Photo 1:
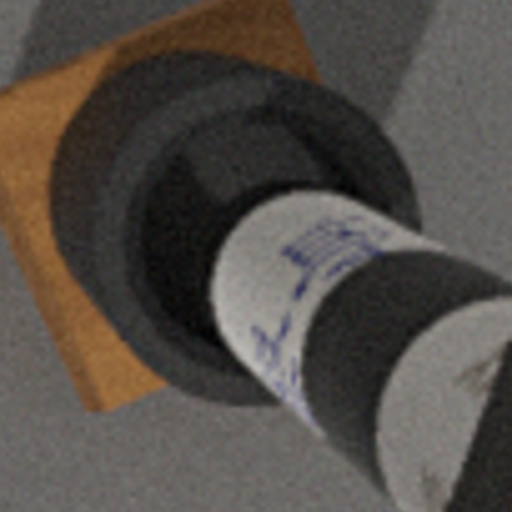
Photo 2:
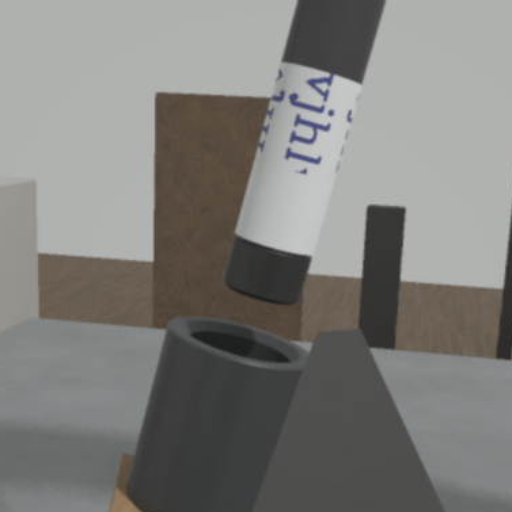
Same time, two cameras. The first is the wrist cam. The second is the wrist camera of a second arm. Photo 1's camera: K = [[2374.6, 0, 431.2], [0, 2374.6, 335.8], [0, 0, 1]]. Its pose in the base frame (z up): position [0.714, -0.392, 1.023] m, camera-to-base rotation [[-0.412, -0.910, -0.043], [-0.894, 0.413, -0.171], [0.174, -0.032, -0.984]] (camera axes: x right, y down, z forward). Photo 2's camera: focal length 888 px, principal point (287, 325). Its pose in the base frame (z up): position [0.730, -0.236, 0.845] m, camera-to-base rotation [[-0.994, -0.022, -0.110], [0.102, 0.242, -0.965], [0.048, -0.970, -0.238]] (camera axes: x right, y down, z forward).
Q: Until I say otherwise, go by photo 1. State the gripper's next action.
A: It's lined up and straight, so push it straight in.
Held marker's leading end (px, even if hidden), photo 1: (283, 270)
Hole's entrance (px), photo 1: (260, 242)
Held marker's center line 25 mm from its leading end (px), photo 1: (345, 314)
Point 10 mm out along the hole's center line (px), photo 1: (281, 257)
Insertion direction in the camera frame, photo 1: [-0.26, -0.17, 0.95]
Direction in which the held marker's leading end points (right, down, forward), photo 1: [-0.26, -0.17, 0.95]
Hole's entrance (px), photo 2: (242, 340)
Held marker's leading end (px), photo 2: (260, 293)
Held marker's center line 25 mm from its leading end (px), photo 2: (292, 178)
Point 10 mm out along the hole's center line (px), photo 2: (254, 296)
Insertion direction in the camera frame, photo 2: [-0.27, 0.94, 0.21]
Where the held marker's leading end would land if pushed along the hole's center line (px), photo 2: (246, 342)
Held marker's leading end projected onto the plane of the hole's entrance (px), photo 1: (260, 253)

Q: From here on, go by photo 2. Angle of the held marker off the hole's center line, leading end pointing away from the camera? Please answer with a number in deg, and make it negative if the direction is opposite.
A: 0
